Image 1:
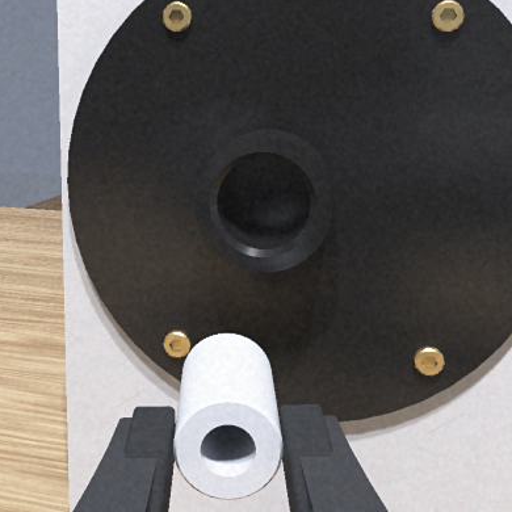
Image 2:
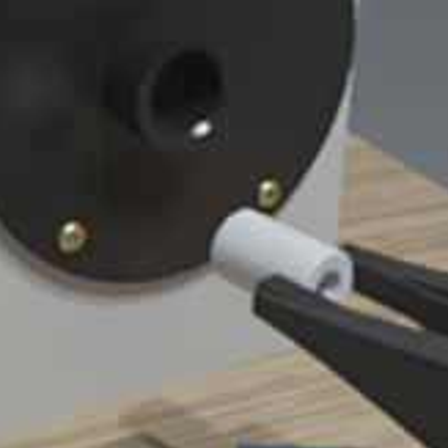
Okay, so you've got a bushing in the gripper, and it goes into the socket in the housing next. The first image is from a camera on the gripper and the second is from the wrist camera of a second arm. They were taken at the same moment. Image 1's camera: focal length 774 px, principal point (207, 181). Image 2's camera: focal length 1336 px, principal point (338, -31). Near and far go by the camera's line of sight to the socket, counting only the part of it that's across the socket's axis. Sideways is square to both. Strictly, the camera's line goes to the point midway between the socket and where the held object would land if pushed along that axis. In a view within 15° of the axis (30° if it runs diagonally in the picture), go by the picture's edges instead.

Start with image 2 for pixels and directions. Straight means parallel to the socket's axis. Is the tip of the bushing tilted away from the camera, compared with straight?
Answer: No
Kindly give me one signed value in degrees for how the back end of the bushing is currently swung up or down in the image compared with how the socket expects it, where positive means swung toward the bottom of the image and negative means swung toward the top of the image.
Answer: -5°
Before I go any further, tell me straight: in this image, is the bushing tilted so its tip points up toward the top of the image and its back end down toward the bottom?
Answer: No
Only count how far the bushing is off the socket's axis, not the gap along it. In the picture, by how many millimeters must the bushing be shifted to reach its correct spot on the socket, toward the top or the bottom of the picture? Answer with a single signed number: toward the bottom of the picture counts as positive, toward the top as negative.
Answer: -22.7 mm
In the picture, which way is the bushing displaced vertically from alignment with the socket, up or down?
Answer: Down
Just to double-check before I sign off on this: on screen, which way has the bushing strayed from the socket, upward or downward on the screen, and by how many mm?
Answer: Downward, 22.7 mm
